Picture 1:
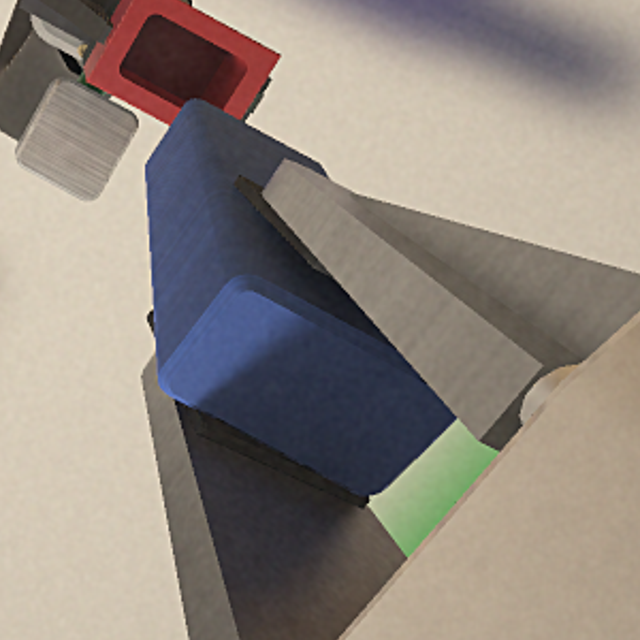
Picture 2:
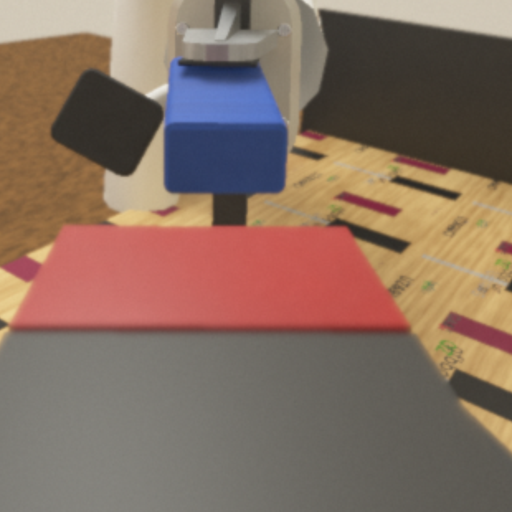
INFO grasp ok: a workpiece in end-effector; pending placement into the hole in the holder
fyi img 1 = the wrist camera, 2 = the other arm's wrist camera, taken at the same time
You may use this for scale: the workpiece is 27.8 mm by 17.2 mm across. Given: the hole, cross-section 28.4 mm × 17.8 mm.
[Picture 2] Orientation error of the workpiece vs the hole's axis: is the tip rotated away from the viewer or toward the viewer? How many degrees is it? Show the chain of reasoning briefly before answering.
Tip at (225, 161)
50 mm back along its center line: (216, 97)
If it were straight, that would be at (217, 119)
The difference has a component of 22.7 px toward the viewer
At about 3.36 px/mm, that's 22.7 / 3.36 = 6.8 mm
Its rear end leans asin(6.8 / 50) = 8° that way, so its tip points away from the viewer
Final answer: 8° away

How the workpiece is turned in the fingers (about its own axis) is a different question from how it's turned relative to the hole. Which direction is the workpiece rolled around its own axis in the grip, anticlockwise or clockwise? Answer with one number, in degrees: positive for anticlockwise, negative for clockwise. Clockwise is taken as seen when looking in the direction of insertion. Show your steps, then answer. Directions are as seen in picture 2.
Across its tip, its midline runs from (168, 160) to (282, 161)
Square in the fingers, that would run from (168, 160) to (282, 161)
So it's rolled about 0°
Final answer: 0

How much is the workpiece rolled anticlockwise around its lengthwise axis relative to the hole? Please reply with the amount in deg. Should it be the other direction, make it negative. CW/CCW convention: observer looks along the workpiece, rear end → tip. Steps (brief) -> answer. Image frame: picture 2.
Across its tip, its midline runs from (168, 160) to (282, 161)
Matched to the hole, that would run from (168, 160) to (282, 161)
So it's rolled about 0°
Final answer: 0

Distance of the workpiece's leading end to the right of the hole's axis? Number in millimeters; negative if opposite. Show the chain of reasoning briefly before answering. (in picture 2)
Tip at (225, 161), hole at (204, 321)
Gap along the axis ≈ 58.3 mm
Pushed straight in, it lands at (245, 261)
Its miss has a component of 46.7 px to the right
Scale that way ≈ 7.11 px/mm
Offset = 46.7 / 7.11 = 6.6 mm
Final answer: 6.6

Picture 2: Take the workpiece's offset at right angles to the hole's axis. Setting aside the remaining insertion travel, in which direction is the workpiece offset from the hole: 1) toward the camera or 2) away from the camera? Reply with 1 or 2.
1

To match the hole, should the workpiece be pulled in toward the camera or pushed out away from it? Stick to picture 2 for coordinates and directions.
Pushed out
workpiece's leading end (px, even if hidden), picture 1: (231, 168)
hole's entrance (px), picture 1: (182, 68)
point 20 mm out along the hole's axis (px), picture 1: (195, 80)
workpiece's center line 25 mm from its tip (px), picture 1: (252, 227)
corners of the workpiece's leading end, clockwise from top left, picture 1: (192, 100), (318, 168), (268, 232), (148, 167)
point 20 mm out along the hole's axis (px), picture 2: (202, 265)
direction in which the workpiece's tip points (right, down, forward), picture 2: [0.02, 0.29, -0.96]
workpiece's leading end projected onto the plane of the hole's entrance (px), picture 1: (183, 109)

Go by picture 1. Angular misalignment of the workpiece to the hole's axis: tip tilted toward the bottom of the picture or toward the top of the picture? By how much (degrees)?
7° up

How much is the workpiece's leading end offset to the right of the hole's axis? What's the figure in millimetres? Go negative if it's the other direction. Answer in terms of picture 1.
0.9
